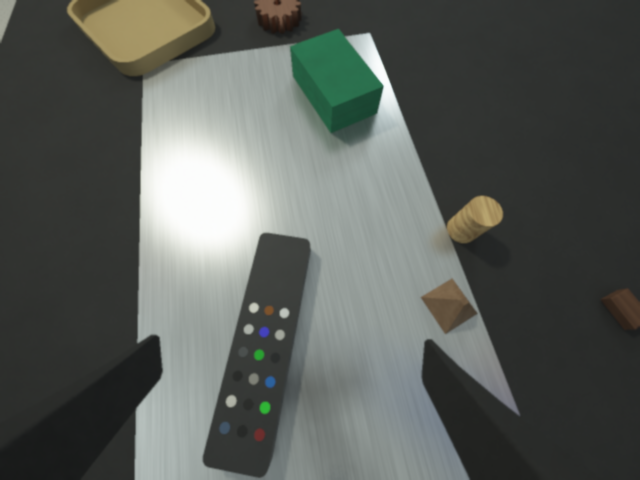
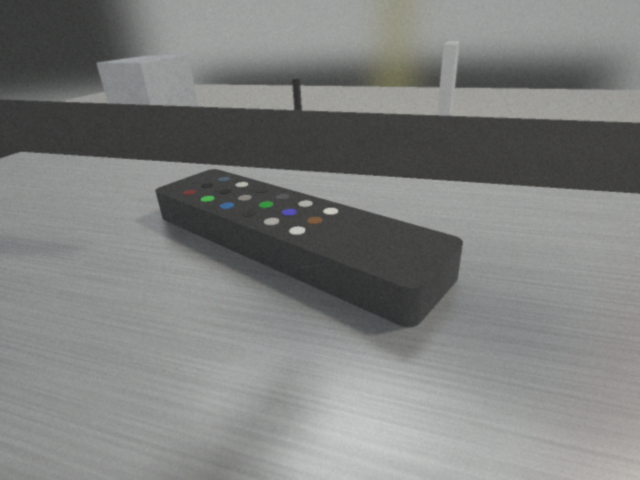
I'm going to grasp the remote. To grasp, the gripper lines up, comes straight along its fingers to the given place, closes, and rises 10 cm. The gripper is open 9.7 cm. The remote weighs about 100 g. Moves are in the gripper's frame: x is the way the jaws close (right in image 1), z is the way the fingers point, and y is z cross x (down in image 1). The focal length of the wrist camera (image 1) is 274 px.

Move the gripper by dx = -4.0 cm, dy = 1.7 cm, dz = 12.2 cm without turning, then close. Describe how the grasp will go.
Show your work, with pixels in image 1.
Open fingertips: (199, 285) and (317, 287)
Their height above the table: 1.0 cm
Way in: clear.
The fingers overlap it by 1.4 cm from their tips.
Width at the pads: 4.4 cm
Once gripped, the pads press on it head-on.
Weight: about 100 g
Center of mass: (265, 337)
The pads can hold that.
Answer: It's held firmly, and lifts cleanly.

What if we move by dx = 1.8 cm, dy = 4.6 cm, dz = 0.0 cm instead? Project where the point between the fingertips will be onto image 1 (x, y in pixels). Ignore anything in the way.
(337, 461)

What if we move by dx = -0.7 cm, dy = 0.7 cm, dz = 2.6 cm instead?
(282, 336)

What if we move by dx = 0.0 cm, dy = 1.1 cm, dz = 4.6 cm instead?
(300, 326)

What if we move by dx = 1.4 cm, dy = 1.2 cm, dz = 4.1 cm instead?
(327, 332)

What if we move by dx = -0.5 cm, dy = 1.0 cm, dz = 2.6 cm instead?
(287, 341)

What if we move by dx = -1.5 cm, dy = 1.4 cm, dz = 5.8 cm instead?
(276, 319)

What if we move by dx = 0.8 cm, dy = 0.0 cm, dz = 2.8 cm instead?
(315, 322)

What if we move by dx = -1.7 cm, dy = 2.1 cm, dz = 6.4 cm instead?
(275, 326)
